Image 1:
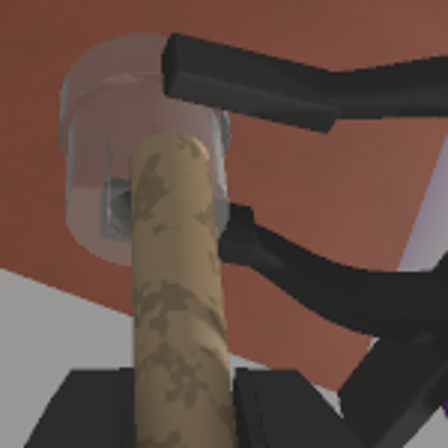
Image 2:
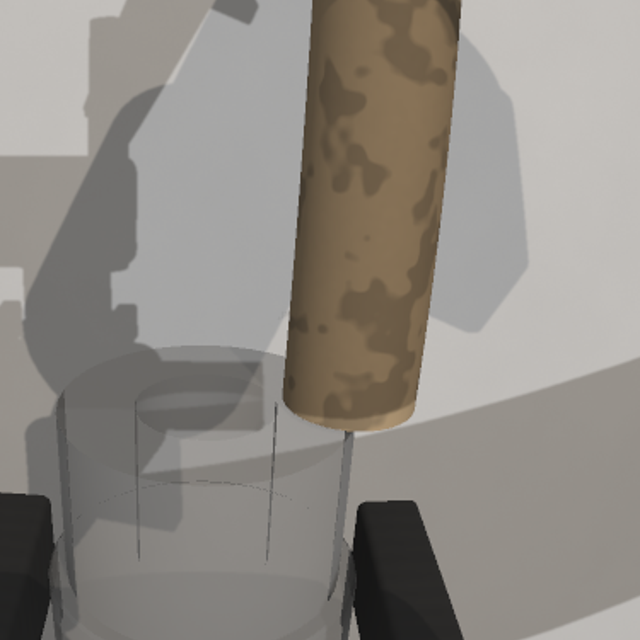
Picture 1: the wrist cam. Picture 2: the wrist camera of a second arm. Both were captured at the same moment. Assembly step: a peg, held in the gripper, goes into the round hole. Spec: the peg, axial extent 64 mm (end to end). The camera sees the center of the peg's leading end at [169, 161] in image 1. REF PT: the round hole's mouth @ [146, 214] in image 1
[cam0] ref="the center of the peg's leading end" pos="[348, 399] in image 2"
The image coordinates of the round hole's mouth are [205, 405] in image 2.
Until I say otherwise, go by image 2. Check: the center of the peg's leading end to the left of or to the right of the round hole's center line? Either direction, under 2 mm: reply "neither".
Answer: Right

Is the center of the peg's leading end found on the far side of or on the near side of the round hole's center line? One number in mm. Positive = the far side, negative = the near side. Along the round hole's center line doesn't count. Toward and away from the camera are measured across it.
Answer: 1.5

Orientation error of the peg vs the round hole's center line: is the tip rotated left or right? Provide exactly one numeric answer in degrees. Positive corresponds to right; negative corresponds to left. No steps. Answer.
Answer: -2

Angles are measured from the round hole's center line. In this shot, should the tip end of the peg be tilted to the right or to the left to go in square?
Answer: It should be tilted to the right.
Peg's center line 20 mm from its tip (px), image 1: [176, 281]
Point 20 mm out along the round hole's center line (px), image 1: [150, 338]
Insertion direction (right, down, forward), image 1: [0.00, -0.63, 0.78]
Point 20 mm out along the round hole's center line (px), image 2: [211, 139]
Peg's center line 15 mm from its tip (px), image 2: [370, 207]
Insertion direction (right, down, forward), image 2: [-0.02, 0.97, 0.24]
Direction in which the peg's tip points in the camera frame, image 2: [-0.05, 0.97, 0.23]
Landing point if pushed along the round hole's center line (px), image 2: [348, 403]
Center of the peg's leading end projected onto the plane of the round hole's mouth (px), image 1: [169, 159]

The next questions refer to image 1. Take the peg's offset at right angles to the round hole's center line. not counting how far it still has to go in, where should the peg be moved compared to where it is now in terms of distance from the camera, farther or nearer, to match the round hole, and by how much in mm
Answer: farther, 10.2 mm
